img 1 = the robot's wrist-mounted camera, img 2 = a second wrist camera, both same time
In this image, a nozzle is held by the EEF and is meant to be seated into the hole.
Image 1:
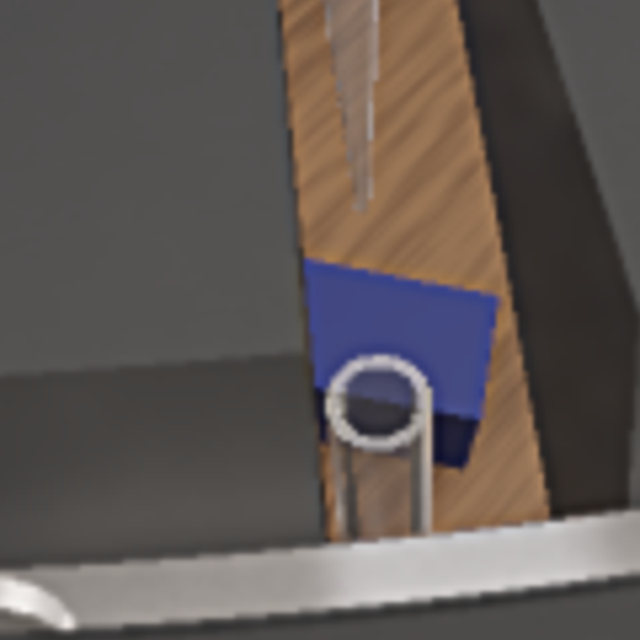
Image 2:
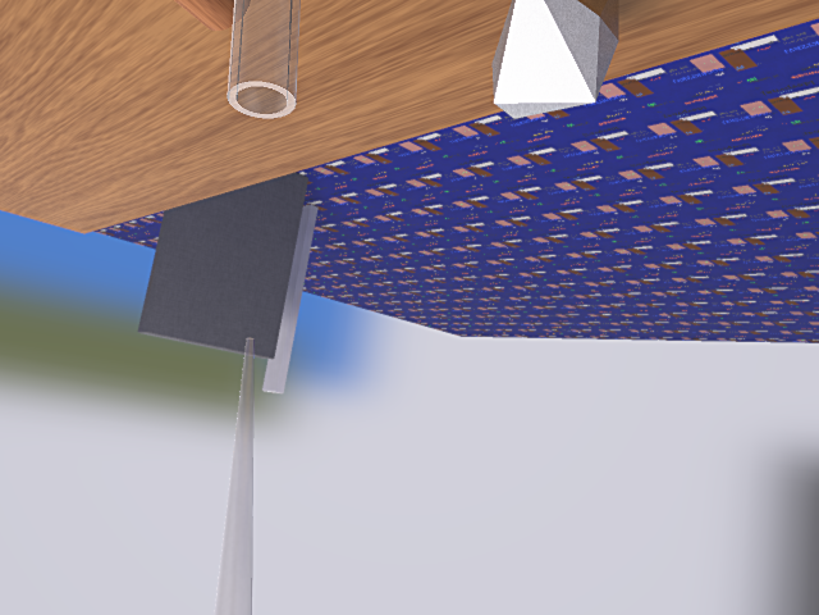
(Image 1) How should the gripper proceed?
It's lined up and straight, so slide it straight in.
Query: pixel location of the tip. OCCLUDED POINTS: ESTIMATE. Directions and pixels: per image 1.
x=362, y=206
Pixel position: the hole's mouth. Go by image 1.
x=378, y=402
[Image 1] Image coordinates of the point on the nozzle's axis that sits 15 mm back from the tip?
x=357, y=118
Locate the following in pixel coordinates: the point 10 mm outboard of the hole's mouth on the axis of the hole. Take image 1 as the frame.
x=376, y=363
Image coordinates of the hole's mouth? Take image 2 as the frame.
x=261, y=100
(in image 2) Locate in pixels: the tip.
x=250, y=338
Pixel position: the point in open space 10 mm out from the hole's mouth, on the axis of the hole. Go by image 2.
x=258, y=150
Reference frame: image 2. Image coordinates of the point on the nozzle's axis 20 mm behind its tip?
x=242, y=463
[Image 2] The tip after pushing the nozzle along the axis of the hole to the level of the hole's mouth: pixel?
x=264, y=98
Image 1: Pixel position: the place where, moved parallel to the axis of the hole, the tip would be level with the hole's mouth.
x=373, y=409
